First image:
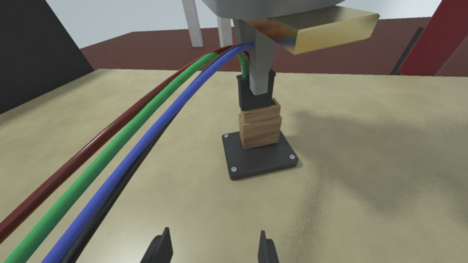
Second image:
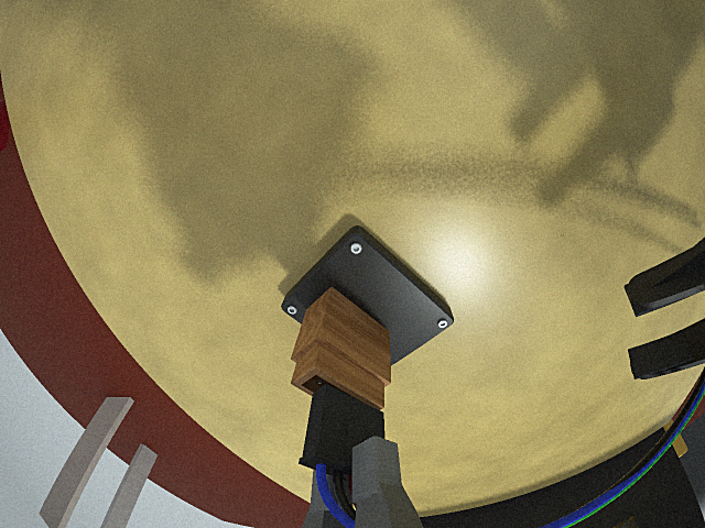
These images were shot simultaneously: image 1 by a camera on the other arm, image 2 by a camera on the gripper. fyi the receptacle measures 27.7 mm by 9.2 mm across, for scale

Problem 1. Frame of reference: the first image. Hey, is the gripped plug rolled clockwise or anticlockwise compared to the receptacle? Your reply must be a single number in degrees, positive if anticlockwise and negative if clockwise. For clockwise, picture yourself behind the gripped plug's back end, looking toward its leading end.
3.4

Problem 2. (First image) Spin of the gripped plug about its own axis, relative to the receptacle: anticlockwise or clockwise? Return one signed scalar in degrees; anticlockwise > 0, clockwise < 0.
3.4

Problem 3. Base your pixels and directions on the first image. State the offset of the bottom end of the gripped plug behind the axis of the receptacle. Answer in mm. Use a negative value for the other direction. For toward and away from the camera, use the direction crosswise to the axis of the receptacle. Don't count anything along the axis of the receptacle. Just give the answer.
-2.1

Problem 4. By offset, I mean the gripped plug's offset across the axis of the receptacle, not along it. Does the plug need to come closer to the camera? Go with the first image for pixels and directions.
No.

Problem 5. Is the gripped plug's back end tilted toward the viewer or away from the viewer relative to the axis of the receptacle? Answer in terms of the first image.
Toward

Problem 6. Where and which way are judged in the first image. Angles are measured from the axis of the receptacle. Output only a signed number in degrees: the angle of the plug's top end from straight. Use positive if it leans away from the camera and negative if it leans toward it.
-2.8
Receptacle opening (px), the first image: [260, 104]
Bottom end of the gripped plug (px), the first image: [255, 105]
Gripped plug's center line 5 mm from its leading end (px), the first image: [255, 100]
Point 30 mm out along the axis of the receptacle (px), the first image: [261, 71]
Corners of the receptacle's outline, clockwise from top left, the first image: [243, 104], [272, 99], [276, 104], [246, 110]
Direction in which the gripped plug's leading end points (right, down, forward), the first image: [0.08, 0.70, 0.71]
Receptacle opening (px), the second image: [338, 397]
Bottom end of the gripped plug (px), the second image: [349, 403]
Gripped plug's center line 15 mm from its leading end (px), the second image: [347, 437]
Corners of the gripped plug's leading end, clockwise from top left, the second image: [312, 393], [326, 382], [383, 411], [369, 420]
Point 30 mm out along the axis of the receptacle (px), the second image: [328, 472]
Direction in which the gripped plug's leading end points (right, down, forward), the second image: [0.03, -0.44, 0.90]
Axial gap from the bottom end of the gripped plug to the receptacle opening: 0.4 mm
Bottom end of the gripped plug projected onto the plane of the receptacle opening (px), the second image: [349, 402]
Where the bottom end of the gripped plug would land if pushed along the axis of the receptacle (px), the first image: [255, 105]

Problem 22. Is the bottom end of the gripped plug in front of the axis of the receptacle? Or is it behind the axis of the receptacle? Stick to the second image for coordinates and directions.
Behind

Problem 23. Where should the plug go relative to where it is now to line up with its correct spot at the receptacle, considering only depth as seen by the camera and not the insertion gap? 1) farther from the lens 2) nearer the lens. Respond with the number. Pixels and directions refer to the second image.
2
